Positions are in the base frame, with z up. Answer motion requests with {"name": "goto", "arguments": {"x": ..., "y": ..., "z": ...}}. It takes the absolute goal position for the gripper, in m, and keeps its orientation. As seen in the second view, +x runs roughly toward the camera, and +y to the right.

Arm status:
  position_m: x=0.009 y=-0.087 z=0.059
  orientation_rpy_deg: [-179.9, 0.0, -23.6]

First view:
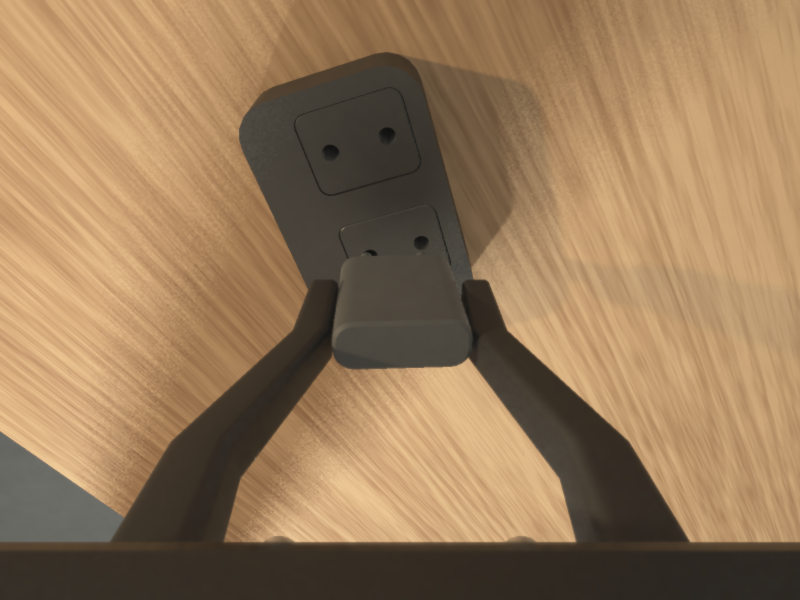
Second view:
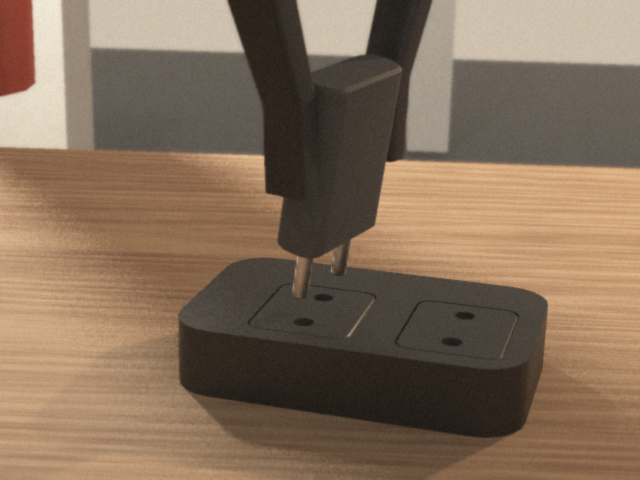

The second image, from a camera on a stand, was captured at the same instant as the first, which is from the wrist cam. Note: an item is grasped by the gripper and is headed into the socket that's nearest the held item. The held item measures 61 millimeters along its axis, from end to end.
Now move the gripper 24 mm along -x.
{"name": "goto", "arguments": {"x": -0.015, "y": -0.087, "z": 0.059}}
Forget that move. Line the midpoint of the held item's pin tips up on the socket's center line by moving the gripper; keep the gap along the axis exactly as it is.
{"name": "goto", "arguments": {"x": 0.009, "y": -0.088, "z": 0.059}}
